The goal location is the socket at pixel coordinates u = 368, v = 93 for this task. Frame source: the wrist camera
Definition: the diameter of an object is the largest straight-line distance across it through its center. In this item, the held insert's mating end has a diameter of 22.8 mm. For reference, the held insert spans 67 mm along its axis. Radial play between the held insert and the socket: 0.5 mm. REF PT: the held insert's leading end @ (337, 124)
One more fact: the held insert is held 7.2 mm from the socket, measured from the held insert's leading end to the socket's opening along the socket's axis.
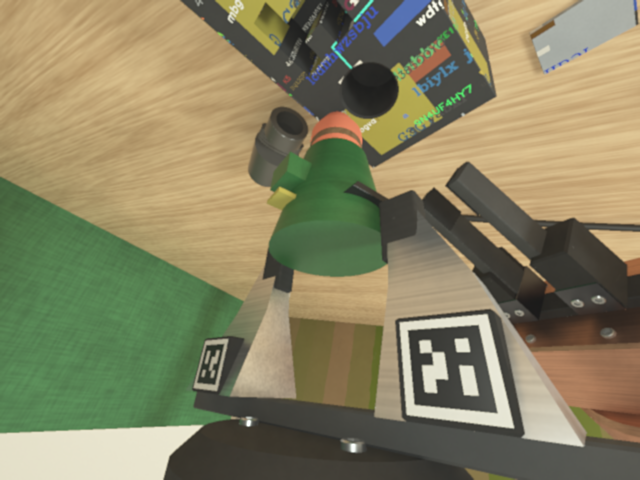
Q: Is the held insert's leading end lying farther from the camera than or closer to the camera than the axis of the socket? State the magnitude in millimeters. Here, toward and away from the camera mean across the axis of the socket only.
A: 13 mm farther
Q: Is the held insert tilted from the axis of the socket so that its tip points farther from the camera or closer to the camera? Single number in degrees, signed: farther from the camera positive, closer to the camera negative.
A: 1
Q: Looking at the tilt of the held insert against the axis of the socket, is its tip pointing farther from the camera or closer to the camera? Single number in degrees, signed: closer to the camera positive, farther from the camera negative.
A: -1
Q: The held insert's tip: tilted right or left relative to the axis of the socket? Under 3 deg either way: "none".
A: left
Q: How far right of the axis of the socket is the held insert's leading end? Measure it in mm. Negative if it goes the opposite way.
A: -11
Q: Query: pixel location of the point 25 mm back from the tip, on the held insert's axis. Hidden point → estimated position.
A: (335, 164)
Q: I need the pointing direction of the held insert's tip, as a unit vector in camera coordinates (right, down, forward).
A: [0.06, -0.87, 0.48]
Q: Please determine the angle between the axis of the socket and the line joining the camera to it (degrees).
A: 32
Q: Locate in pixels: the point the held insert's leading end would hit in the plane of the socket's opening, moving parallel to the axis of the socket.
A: (339, 115)
